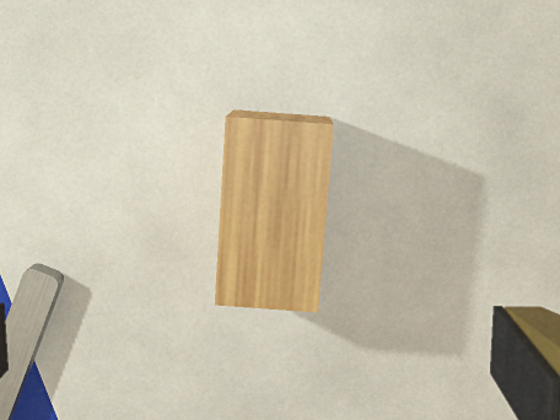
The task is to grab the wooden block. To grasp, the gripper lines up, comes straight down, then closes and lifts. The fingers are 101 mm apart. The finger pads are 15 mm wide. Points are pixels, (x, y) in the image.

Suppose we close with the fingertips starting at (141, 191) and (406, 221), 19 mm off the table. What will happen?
It's held firmly, and lifts cleanly.
